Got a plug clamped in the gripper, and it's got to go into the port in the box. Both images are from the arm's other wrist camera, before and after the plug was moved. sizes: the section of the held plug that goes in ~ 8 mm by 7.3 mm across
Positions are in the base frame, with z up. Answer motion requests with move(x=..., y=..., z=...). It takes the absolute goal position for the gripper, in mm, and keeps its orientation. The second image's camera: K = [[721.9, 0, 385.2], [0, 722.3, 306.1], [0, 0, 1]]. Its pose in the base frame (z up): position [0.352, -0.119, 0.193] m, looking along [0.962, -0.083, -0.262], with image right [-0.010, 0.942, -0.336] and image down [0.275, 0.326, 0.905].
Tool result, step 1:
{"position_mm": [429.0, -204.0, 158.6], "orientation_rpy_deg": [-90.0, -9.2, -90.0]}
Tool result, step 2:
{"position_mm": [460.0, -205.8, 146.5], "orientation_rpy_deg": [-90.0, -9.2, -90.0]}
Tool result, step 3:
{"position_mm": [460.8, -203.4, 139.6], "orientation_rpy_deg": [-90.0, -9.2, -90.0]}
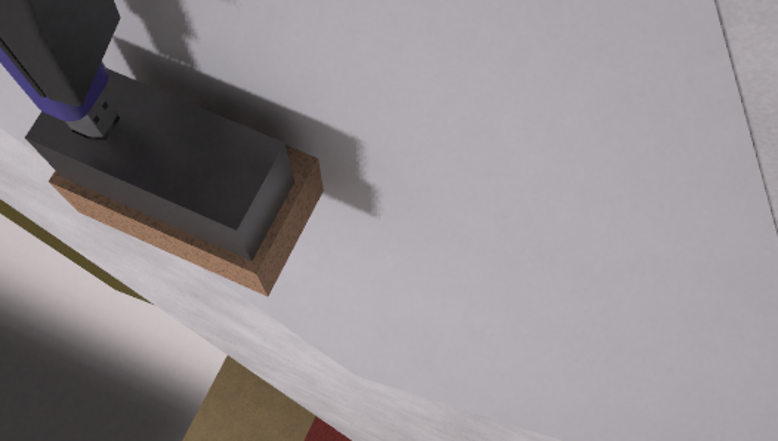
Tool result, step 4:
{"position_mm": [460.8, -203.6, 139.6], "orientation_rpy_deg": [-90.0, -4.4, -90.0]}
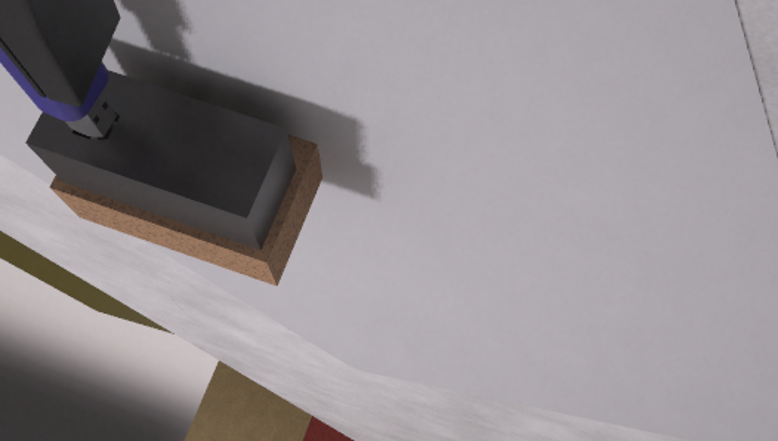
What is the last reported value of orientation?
[-90.0, -4.4, -90.0]

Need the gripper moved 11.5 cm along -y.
move(x=460.8, y=-318.6, z=139.6)

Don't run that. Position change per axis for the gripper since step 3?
[0.0, -0.2, 0.0]
